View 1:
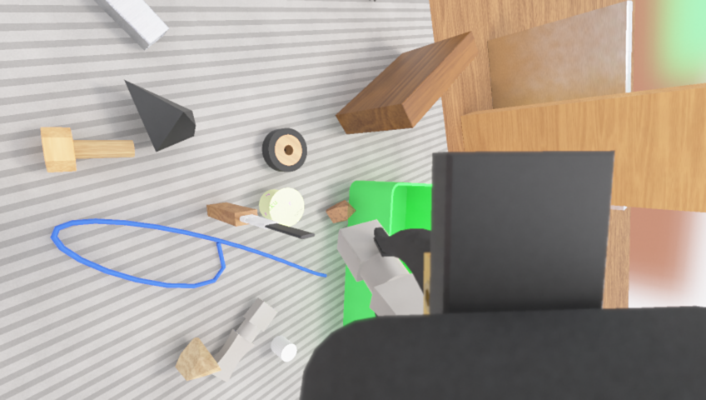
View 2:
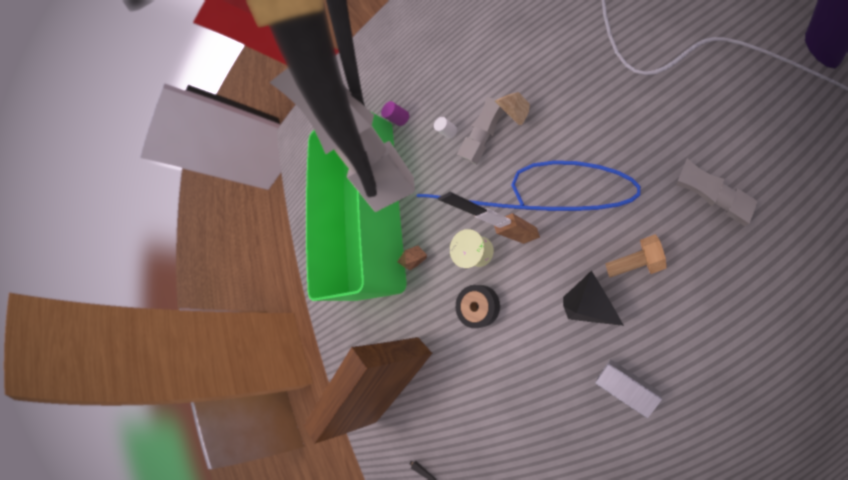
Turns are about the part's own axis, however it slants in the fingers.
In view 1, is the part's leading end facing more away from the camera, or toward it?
Away
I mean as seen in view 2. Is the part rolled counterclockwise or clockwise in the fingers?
Counterclockwise
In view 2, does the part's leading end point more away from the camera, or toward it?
Away
